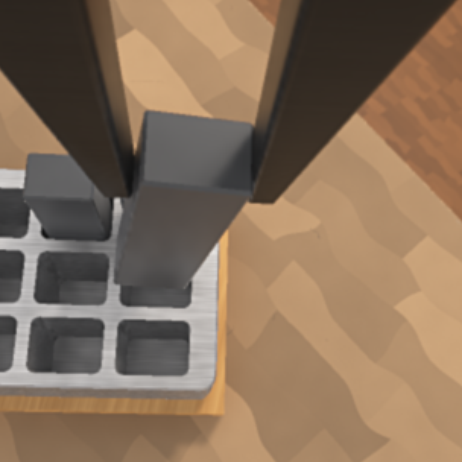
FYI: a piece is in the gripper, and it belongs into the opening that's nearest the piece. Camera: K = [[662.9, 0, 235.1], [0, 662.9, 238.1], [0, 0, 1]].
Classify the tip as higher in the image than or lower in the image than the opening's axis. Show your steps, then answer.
Tip at [151, 262], opening at [156, 280]
Gap along the axis ≈ 41.1 mm
Pushed straight in, it lands at [156, 290]
Its miss has a component of 9.5 px down in the image
Scale that way ≈ 2.48 px/mm
Offset = 9.5 / 2.48 = 3.8 mm
=> Lower
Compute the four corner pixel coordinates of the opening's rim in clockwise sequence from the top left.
[122, 253], [193, 256], [191, 308], [118, 306]
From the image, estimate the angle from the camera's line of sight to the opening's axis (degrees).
14°
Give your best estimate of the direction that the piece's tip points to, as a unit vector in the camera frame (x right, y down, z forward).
[-0.23, 0.29, 0.93]
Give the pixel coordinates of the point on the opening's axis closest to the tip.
[151, 251]
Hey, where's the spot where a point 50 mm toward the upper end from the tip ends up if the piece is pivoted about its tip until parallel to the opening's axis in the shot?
[141, 212]
